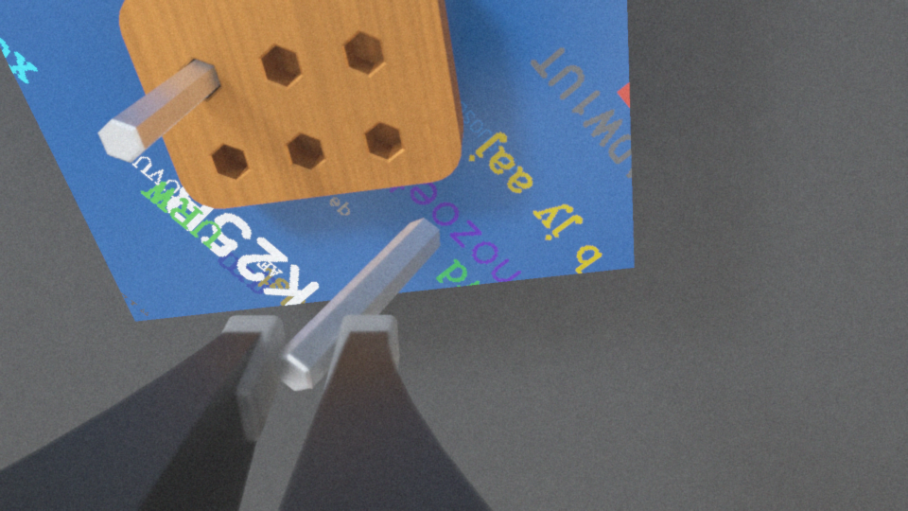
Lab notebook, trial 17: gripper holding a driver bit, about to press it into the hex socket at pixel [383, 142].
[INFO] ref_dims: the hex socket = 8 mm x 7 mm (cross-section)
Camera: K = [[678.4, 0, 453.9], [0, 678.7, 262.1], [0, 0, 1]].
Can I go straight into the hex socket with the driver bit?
Not yet. Tilt the driver bit's rear end 21.0 degrees right and 9.4 degrees to the near side, pivoting on its tip. Twist it 7.9 degrees counterclockwise, as seen from its rear end. Move the driver bit 12.4 mm left and 8.0 mm to the near side. Then guide it straight in.
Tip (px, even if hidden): (426, 233)
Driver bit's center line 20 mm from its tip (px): (370, 291)
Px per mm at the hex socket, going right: 5.0
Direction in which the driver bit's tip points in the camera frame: [0.43, -0.51, 0.74]
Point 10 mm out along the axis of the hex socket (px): (376, 161)
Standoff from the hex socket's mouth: 17.7 mm
